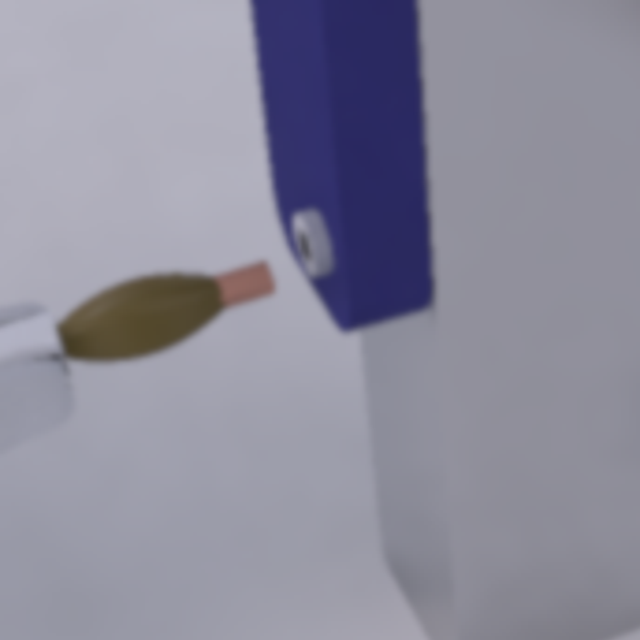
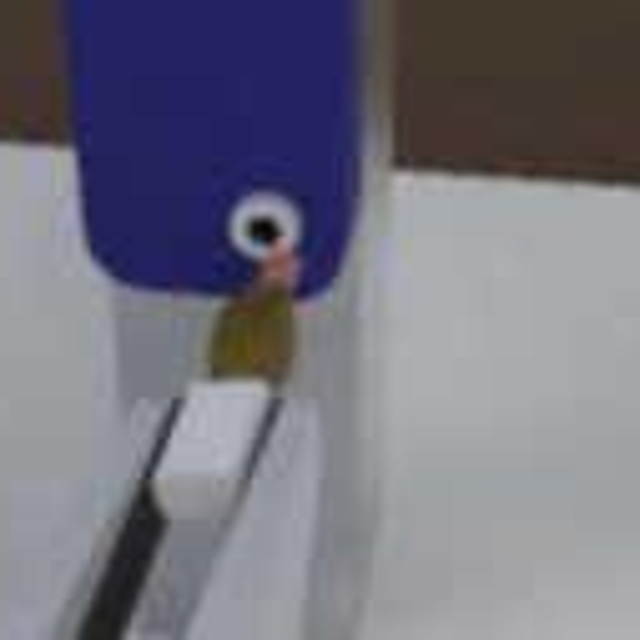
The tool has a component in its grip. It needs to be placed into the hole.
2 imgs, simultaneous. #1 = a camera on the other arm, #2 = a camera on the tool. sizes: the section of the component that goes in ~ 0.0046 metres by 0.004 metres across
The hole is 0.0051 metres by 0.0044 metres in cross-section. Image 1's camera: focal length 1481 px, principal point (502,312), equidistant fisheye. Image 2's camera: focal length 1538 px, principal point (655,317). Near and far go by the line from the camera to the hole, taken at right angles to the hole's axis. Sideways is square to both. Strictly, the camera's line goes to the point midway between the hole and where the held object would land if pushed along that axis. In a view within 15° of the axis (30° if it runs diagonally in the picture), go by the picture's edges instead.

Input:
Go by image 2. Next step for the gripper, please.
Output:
Swing the component's back end 4° towards the camera, pivoting on its tip. Twist it 10° clockwise, as seen from its back end. Shift the component 3.7 mm left. Then guide it straight in.
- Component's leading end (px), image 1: (270,276)
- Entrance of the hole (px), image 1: (304,245)
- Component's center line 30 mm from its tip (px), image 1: (51,345)
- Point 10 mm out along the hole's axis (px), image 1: (233,264)
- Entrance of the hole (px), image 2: (264,231)
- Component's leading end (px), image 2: (284,262)
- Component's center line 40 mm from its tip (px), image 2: (209,468)
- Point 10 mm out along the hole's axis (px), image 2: (249,270)
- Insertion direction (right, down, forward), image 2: [-0.03, -0.54, 0.84]
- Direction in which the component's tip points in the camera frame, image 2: [0.01, -0.58, 0.81]
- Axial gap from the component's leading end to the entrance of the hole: 6.0 mm
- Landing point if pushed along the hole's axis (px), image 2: (292,239)
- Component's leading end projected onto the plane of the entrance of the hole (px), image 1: (313,265)
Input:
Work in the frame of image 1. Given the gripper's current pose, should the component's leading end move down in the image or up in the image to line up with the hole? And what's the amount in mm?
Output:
Up, 2.8 mm
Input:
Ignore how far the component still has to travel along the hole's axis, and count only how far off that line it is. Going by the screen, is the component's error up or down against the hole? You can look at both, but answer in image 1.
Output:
The error is down on the screen.
